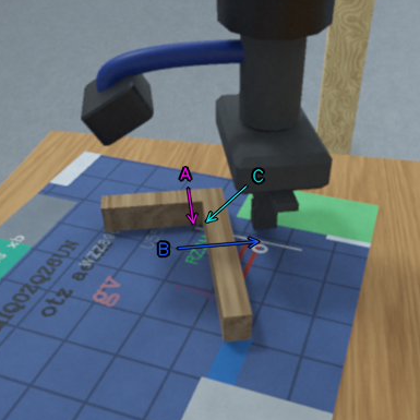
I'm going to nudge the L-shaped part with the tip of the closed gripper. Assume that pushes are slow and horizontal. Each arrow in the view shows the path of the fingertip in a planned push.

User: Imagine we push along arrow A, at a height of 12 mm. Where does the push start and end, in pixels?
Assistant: From [188, 188] to [193, 223]

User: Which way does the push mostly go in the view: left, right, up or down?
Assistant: down

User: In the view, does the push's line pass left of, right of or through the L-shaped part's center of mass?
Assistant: Through it

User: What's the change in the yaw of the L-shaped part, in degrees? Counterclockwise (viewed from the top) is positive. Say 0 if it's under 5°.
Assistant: 0
